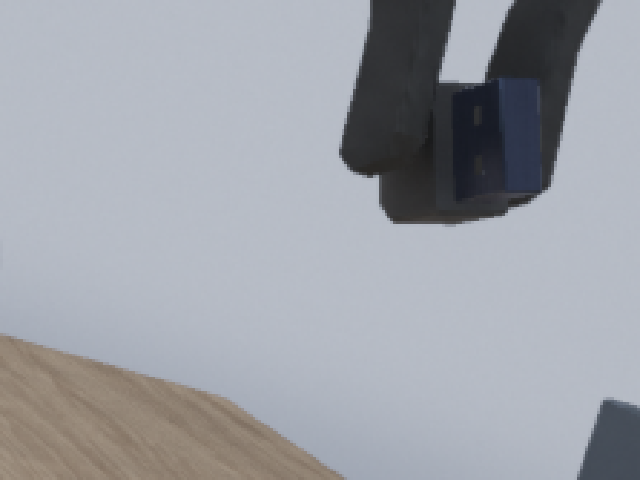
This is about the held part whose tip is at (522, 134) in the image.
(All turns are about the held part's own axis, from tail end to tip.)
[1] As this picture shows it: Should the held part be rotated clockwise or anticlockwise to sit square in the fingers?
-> clockwise
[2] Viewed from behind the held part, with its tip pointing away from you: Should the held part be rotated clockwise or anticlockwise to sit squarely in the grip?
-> anticlockwise
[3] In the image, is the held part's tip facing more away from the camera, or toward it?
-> toward
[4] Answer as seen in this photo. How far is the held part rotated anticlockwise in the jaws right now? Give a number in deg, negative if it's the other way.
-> 16
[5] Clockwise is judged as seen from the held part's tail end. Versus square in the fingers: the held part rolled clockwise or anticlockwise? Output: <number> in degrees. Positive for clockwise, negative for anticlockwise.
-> 16
